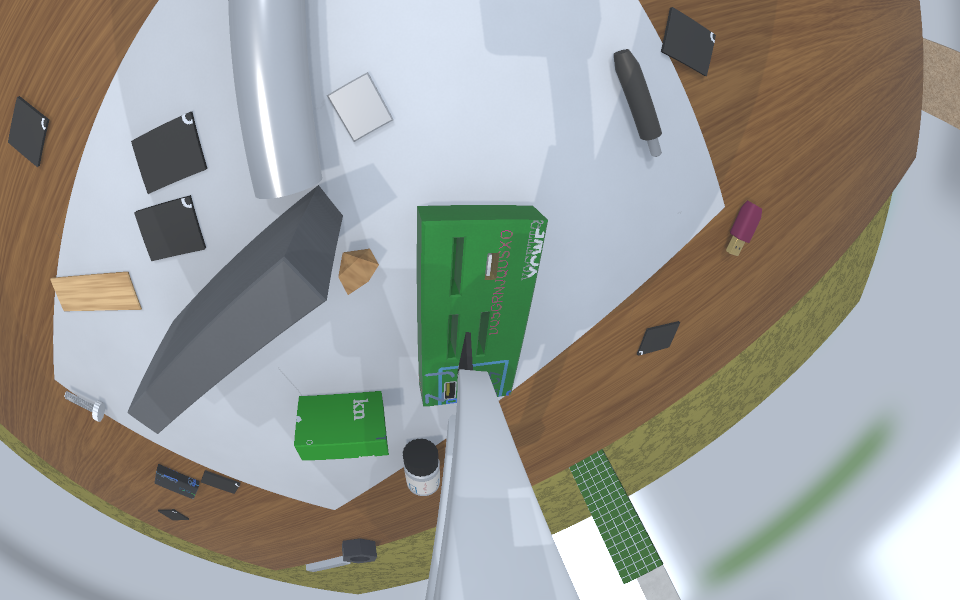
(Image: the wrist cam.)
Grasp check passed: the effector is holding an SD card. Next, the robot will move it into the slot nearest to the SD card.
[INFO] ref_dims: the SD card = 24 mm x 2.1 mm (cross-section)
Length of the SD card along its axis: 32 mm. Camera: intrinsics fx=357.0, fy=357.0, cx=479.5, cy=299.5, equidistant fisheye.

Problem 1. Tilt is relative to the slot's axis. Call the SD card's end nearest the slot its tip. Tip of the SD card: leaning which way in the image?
Right
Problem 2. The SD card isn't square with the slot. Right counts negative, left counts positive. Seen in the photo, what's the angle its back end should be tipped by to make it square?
-11°
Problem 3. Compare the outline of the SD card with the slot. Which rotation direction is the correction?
Counterclockwise
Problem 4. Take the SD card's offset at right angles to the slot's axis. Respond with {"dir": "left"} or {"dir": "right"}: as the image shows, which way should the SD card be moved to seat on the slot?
{"dir": "left"}
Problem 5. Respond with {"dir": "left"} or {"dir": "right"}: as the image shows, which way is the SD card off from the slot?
{"dir": "right"}
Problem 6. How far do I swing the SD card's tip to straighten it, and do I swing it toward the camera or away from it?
3°, toward the camera
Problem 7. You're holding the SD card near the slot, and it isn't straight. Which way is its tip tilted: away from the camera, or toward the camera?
away
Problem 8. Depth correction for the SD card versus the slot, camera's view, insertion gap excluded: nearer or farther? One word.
nearer
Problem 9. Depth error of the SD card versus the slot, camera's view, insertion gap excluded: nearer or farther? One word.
farther
